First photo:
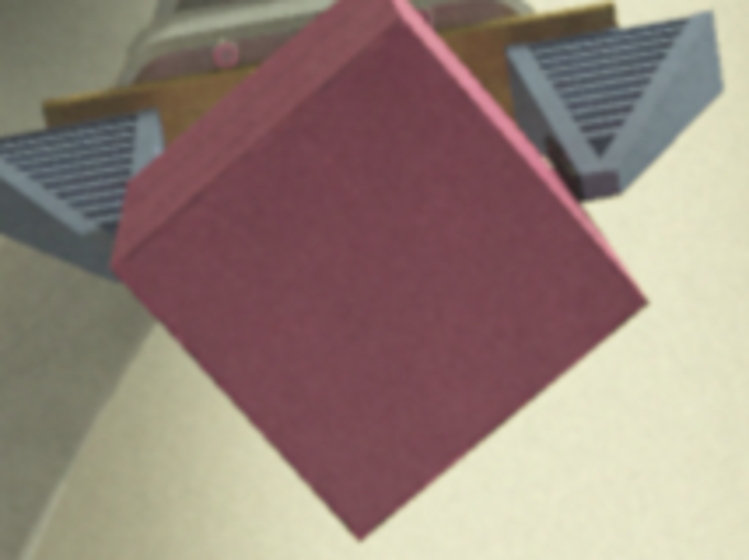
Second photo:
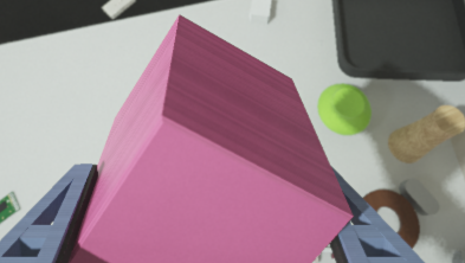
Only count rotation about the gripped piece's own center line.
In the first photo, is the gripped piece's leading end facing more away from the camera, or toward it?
toward
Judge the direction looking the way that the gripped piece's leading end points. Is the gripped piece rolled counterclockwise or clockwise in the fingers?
clockwise
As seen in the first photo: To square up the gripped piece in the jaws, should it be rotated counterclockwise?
no
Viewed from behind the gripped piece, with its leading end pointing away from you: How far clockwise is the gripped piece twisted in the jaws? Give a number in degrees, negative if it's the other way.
31.3
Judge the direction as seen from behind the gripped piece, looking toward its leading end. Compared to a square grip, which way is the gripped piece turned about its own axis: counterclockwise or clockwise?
clockwise
